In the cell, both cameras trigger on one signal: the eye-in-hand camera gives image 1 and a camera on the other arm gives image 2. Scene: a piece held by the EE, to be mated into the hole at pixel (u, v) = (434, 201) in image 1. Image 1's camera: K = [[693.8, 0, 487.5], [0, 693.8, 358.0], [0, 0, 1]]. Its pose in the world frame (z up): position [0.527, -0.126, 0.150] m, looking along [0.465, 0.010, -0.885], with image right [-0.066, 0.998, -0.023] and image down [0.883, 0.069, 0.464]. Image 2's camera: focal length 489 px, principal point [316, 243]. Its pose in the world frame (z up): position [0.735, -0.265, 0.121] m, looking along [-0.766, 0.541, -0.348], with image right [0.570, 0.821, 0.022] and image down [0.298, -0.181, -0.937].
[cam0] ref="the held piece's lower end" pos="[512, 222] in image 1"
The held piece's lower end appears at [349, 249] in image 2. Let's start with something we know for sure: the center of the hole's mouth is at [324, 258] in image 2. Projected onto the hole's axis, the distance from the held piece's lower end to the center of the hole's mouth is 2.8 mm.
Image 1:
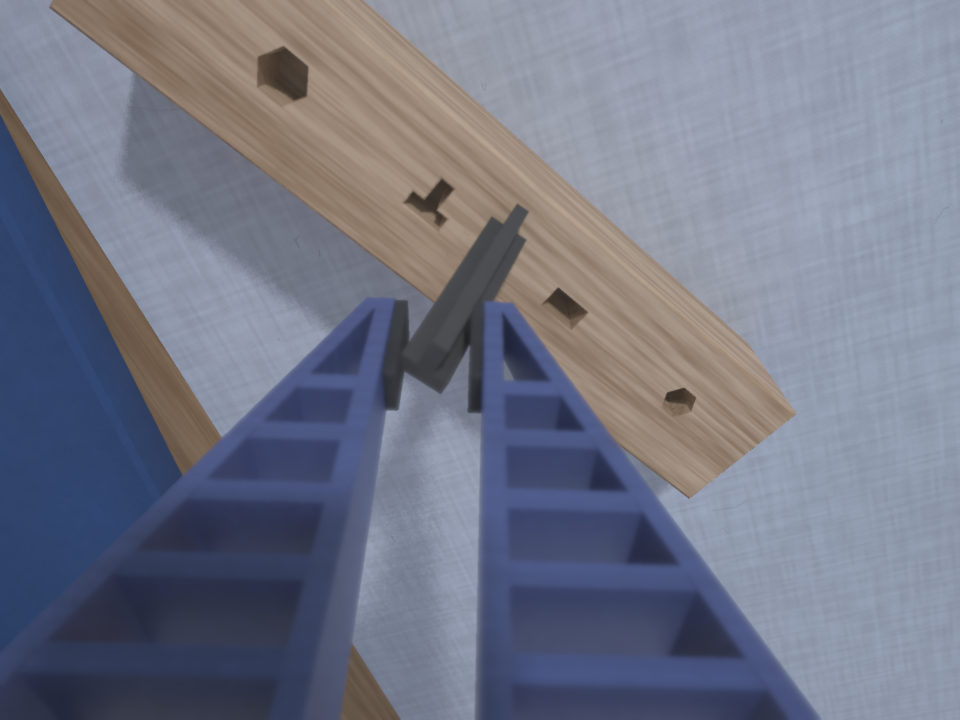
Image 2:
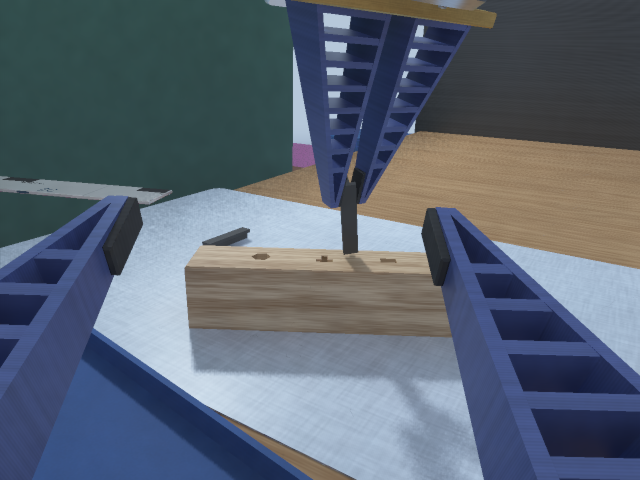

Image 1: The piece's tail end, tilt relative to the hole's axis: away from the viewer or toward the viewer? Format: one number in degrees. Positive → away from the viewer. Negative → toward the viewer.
14

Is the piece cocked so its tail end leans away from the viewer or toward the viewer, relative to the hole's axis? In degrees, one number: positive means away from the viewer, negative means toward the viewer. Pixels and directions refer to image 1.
14

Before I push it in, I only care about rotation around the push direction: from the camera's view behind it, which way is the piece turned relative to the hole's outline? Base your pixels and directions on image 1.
Counterclockwise

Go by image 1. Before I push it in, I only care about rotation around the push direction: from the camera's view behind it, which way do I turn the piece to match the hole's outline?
Clockwise

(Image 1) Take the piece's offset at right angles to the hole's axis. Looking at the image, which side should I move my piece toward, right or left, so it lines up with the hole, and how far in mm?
Left, 13.8 mm

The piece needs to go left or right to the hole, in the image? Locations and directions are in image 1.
Left

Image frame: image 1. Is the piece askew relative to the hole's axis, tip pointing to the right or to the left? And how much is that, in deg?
right, 14°

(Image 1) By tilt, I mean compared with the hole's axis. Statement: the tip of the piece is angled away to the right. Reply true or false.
true

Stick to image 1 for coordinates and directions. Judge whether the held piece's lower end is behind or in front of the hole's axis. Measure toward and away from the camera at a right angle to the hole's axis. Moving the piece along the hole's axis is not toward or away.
behind

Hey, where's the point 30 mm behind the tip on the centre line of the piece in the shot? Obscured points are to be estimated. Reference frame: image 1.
[452, 323]

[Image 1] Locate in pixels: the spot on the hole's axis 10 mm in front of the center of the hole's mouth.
[428, 218]

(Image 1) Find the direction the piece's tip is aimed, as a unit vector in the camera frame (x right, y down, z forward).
[0.30, -0.60, 0.74]

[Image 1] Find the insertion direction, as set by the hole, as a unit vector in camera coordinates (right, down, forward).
[0.02, -0.46, 0.89]

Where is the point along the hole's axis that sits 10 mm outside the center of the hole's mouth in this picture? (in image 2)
[325, 239]

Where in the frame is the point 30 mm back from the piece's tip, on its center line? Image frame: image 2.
[347, 198]

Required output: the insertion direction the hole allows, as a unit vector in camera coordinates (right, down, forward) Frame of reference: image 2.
[-0.02, 0.94, 0.35]

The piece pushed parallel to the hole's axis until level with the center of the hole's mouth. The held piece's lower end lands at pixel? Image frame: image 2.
[349, 254]

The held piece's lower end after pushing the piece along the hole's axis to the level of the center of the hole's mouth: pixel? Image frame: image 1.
[512, 218]
